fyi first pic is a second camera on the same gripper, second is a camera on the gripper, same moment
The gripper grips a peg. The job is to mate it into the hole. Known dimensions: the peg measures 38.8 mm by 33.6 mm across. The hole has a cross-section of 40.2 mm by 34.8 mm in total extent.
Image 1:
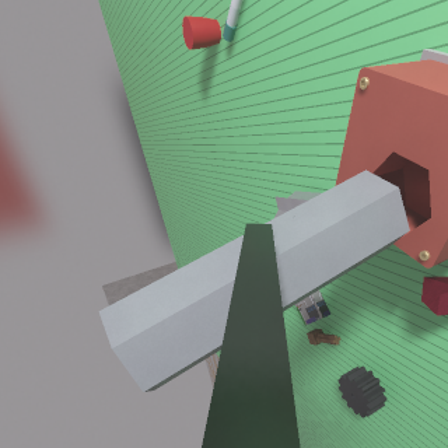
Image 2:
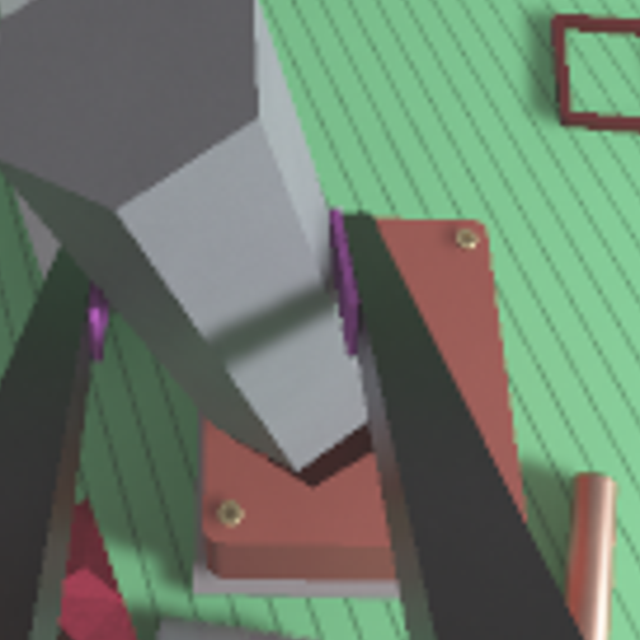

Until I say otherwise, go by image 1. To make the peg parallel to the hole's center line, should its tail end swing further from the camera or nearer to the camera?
Nearer
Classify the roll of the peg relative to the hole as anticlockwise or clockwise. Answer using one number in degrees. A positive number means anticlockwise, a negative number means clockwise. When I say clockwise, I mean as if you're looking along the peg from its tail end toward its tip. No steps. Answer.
2
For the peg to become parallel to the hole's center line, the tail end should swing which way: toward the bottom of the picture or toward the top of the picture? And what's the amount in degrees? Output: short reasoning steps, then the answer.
Tip at [377, 210]
50 mm back along its center line: [290, 260]
If it were straight, that would be at [290, 241]
The difference has a component of 18.8 px toward the bottom of the picture
At about 2.37 px/mm, that's 18.8 / 2.37 = 7.9 mm
Its tail end leans asin(7.9 / 50) = 9° that way, so its tip points toward the top of the picture
=> 9° up
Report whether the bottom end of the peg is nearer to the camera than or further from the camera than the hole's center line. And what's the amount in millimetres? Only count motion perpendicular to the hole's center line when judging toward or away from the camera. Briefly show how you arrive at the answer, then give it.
Image 1: tip at [377, 210], hole at [397, 196]
Image 2: tip at [291, 374], hole at [309, 391]
Let g be the gap along the axis, d the offset away from image 1's camera, and s the offset downward in image 1
s ≈ 3.1 mm
In image 1 it looks 9.5 mm out along the axis: 0.67 g + 0.74 d - 0.01 s = 9.5
In image 2 it looks -4.4 mm across the axis (right is positive): -0.82 d - 0.58 s = -4.4
Solving: g = 10.7 mm, d = 3.2 mm
=> 3.2 mm further
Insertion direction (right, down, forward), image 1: [0.85, -0.36, 0.38]
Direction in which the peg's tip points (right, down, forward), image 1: [0.84, -0.50, 0.23]
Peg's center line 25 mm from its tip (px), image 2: [270, 335]
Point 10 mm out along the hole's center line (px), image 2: [312, 376]
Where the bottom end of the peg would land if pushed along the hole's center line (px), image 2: [289, 389]
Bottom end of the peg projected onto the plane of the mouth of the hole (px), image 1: [393, 205]
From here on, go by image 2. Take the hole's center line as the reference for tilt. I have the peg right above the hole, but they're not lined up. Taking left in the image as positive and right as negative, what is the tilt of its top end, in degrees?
12°
